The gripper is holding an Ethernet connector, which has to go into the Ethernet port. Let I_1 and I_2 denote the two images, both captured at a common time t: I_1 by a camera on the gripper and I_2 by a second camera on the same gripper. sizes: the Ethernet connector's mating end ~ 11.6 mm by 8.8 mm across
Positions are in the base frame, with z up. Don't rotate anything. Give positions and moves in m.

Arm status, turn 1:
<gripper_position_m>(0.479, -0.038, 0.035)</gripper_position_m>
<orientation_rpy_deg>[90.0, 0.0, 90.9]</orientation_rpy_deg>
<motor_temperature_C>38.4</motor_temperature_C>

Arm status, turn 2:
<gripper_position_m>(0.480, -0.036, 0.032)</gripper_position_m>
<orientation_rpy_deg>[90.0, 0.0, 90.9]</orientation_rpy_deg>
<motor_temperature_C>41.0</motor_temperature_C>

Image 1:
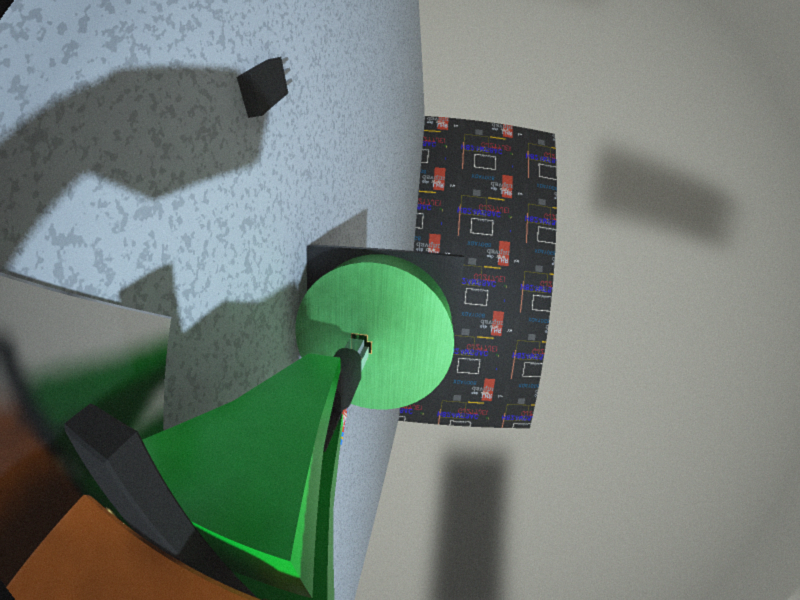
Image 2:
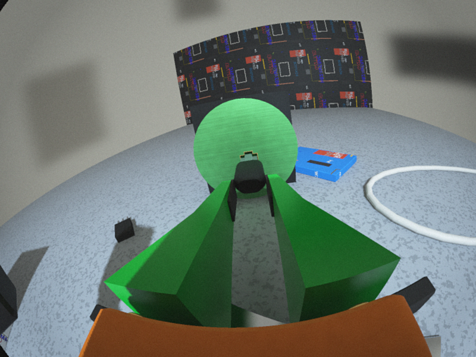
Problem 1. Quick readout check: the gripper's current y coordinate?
-0.036
